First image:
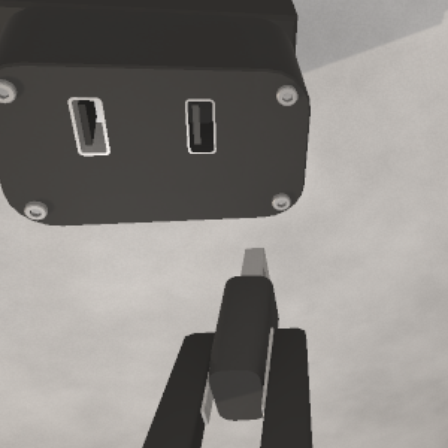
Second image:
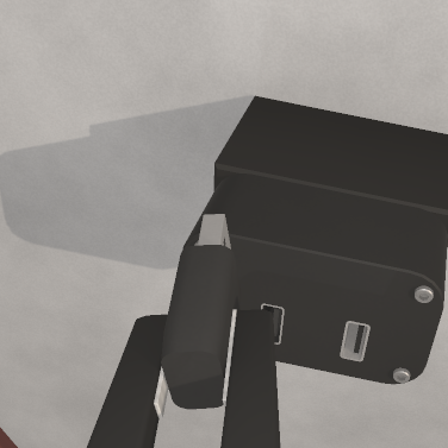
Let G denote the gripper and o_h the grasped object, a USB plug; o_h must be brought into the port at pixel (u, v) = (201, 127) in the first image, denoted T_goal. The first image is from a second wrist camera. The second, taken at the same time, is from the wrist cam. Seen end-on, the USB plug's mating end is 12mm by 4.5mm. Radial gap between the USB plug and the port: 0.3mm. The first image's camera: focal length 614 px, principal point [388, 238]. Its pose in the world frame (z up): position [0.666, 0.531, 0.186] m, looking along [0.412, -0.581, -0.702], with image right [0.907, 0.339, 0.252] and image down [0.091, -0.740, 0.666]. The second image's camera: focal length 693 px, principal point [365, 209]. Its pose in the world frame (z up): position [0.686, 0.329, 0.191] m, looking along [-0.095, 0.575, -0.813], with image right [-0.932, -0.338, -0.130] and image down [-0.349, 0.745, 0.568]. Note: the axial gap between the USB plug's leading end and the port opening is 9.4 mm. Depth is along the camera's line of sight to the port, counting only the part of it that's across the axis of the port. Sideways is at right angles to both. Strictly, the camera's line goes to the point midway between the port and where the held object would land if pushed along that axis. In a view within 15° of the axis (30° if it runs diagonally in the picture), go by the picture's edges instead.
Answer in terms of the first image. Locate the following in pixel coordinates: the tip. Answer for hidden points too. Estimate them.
[258, 266]

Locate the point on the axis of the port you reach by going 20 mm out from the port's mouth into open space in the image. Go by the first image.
[205, 184]

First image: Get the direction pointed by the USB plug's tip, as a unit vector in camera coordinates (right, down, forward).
[-0.06, -0.63, 0.77]

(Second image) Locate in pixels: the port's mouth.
[271, 324]

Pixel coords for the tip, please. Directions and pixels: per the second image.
[218, 235]

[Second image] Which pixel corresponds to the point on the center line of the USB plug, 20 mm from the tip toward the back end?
[207, 303]

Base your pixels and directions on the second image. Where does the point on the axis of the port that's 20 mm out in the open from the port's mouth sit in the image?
[249, 385]

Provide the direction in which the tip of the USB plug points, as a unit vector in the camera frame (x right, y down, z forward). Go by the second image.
[-0.06, -0.63, 0.77]

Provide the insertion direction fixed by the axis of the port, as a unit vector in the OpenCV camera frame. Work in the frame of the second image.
[0.13, -0.57, 0.81]

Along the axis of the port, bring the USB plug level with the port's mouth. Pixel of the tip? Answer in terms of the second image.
[230, 210]

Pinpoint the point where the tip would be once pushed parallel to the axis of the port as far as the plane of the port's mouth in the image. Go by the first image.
[254, 240]

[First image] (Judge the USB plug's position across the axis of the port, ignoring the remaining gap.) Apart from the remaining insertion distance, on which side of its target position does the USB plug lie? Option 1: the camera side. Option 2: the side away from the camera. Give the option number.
2

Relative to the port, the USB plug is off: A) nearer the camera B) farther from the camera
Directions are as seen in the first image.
B

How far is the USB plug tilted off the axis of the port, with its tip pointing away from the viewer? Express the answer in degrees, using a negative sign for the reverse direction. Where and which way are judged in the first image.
3

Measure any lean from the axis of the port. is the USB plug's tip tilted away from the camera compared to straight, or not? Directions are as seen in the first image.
yes

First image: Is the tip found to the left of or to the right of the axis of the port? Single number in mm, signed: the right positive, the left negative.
9.0

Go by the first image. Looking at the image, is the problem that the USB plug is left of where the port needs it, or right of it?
It's right of it.

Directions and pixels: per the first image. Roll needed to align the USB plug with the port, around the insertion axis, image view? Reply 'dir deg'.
cw 9

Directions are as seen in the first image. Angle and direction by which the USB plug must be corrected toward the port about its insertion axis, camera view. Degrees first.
9° clockwise

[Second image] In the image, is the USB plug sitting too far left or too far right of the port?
Left

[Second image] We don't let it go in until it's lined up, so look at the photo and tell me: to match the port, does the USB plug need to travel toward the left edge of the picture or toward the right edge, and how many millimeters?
Toward the right edge, 19.0 mm
